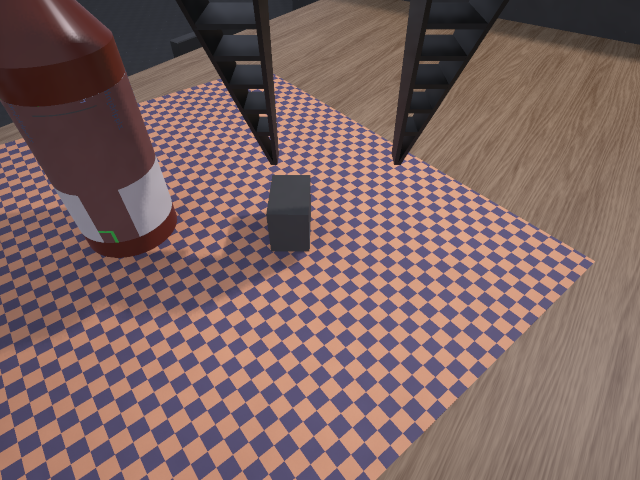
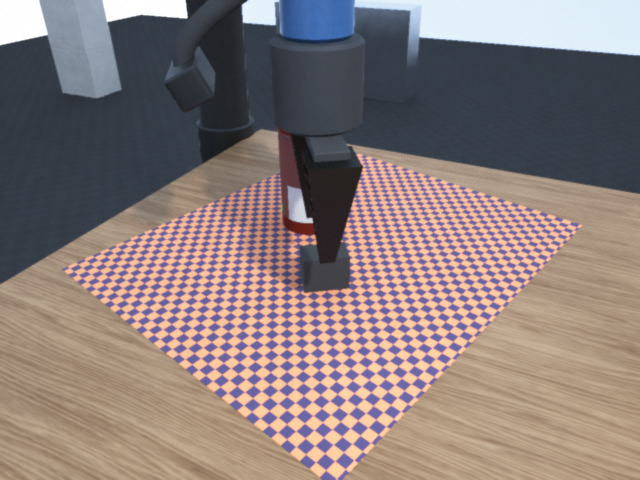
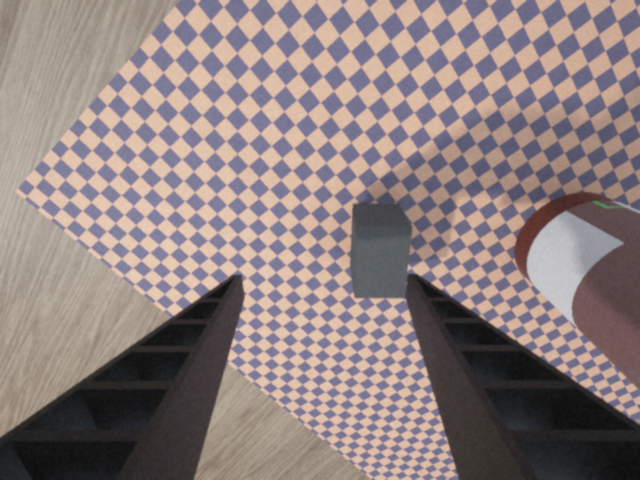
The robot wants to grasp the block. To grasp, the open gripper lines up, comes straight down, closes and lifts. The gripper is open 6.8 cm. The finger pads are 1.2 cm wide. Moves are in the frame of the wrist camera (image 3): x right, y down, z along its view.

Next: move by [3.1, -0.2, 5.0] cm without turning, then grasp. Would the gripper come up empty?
No

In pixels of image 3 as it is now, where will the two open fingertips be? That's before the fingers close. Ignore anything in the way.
[318, 271] and [439, 270]

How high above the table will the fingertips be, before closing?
2.1 cm

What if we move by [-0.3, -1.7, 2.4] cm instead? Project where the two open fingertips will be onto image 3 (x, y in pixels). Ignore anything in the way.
[247, 245] and [387, 244]

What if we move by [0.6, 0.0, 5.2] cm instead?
[274, 273] and [393, 273]

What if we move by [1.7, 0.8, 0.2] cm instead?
[284, 304] and [444, 304]

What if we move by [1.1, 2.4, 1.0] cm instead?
[272, 336] and [424, 335]

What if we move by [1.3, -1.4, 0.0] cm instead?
[273, 253] and [436, 252]

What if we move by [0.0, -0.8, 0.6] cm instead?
[246, 265] and [402, 264]

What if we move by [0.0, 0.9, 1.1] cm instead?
[248, 302] and [399, 301]
